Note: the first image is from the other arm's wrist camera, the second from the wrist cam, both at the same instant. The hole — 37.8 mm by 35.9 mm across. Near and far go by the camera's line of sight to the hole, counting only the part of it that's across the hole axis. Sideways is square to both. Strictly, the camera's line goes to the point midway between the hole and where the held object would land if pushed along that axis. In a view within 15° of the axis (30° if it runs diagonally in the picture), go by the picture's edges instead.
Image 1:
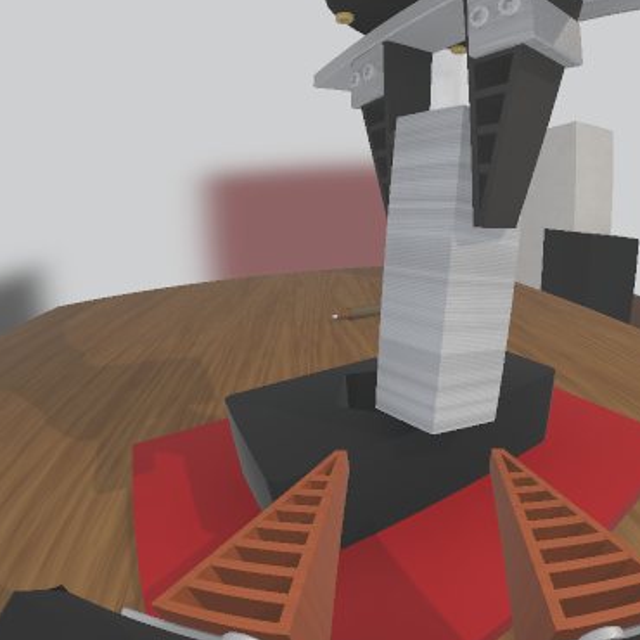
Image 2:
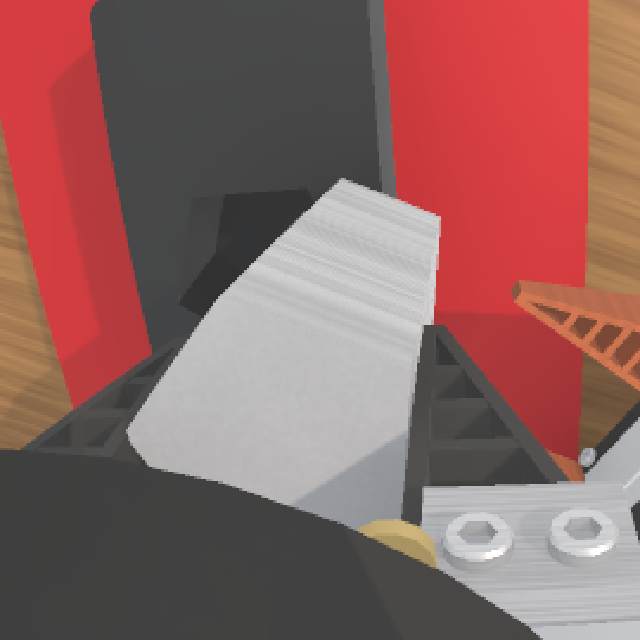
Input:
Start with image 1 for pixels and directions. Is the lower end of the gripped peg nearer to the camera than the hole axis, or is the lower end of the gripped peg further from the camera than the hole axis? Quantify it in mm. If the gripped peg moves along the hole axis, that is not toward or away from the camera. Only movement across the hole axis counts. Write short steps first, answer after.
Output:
Image 1: tip at [435, 407], hole at [389, 388]
Image 2: tip at [365, 262], hole at [259, 270]
Let g be the gap along the axis, d the offset away from image 1's camera, and s the offset to the right in image 1
s ≈ 13.8 mm
In image 1 it looks -5.7 mm out along the axis: 0.9 g + 0.43 d - 0.03 s = -5.7
In image 2 it looks 16.7 mm across the axis (right is positive): -1.0 d - 0.03 s = 16.7
Solving: g = 2.3 mm, d = -17.1 mm
Answer: Nearer, 17.1 mm
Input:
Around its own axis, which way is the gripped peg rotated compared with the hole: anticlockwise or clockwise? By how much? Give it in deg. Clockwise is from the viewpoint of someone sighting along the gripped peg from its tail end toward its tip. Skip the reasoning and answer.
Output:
Clockwise, 25°
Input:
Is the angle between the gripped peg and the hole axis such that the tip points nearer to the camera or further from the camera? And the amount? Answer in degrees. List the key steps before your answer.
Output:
If it were straight, the gripped peg would be seen about 62° from end-on
It's seen about 67° from end-on
Its tail end leans 67 - 62 = 5° further from the camera, so its tip points nearer to the camera
Answer: Nearer, 5°
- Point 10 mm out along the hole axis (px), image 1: [388, 359]
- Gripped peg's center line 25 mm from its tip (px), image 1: [445, 318]
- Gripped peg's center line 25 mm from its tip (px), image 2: [346, 301]
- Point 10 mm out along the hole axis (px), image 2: [247, 289]
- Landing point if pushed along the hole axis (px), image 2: [366, 258]
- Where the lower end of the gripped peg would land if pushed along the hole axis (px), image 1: [435, 413]
